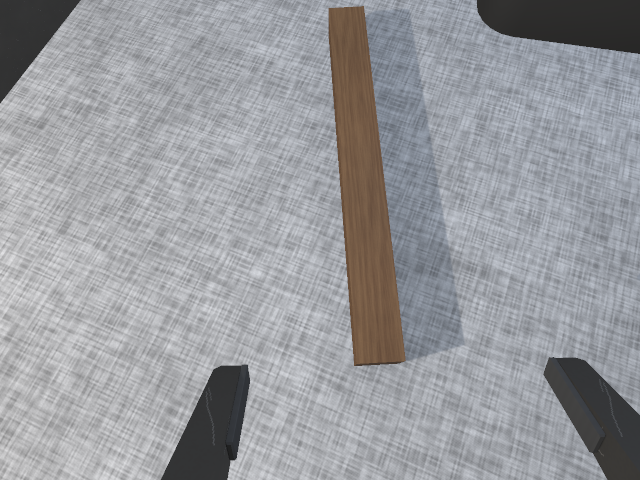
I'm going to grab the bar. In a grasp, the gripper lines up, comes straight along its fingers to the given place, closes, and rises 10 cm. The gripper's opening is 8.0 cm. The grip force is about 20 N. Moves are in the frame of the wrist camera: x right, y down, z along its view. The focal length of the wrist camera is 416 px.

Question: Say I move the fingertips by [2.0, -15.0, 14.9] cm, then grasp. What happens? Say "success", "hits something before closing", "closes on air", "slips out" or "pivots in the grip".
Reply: success

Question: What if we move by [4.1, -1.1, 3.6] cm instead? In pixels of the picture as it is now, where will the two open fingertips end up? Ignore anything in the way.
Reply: [380, 310] and [605, 304]

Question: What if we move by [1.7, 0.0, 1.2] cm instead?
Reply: [312, 359] and [581, 353]
